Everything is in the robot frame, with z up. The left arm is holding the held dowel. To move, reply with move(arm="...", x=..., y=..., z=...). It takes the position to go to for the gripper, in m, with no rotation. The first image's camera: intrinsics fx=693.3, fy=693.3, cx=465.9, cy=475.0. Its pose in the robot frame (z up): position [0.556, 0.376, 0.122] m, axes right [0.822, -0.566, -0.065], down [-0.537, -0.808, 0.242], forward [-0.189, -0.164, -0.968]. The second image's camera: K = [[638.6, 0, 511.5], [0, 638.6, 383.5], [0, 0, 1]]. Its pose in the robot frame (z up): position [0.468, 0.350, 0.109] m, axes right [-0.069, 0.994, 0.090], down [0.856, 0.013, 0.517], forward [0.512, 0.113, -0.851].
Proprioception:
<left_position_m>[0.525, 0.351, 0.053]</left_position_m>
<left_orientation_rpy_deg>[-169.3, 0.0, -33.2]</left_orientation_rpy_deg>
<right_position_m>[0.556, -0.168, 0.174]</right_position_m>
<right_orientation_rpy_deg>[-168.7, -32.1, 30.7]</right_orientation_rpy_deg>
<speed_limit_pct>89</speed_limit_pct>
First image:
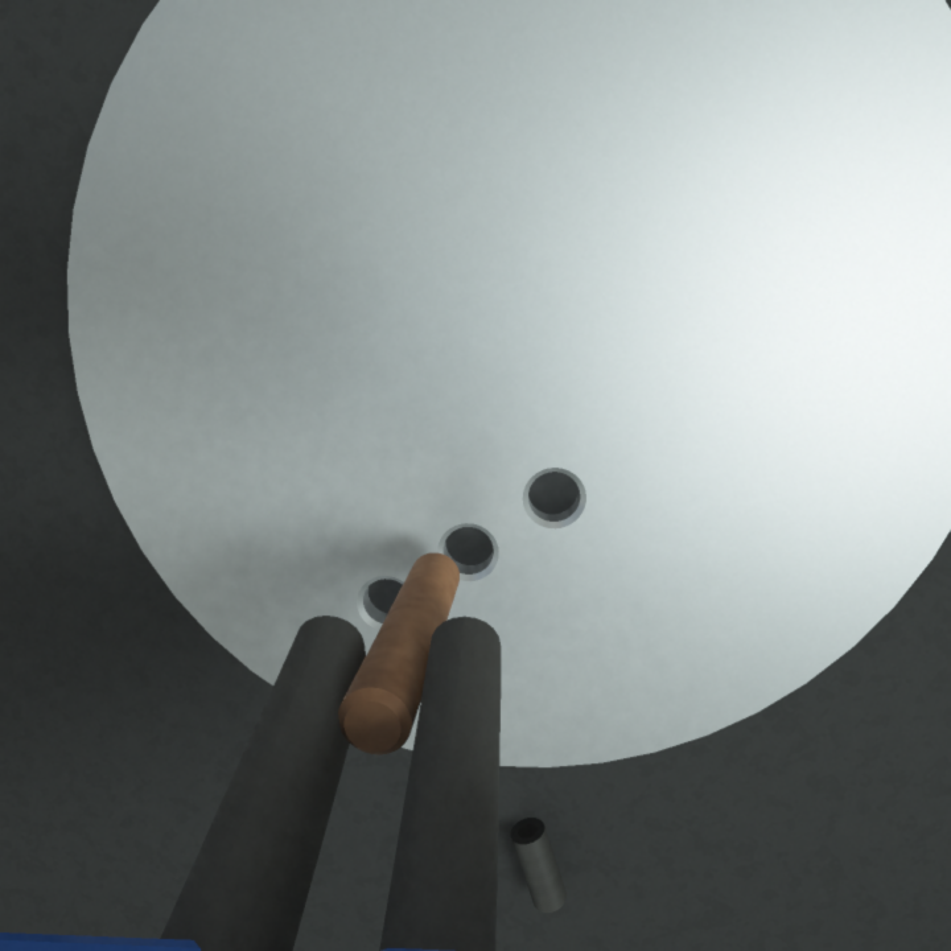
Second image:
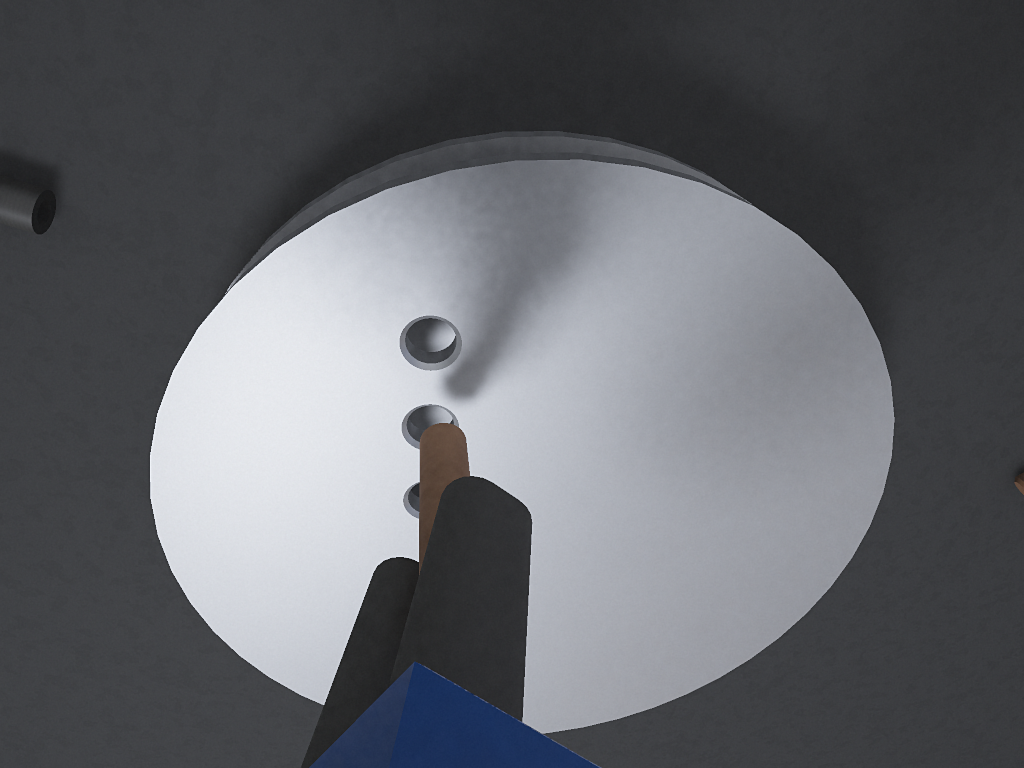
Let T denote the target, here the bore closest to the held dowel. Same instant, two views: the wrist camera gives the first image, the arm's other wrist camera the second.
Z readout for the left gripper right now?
0.053
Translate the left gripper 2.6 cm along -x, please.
move(arm="left", x=0.499, y=0.351, z=0.053)
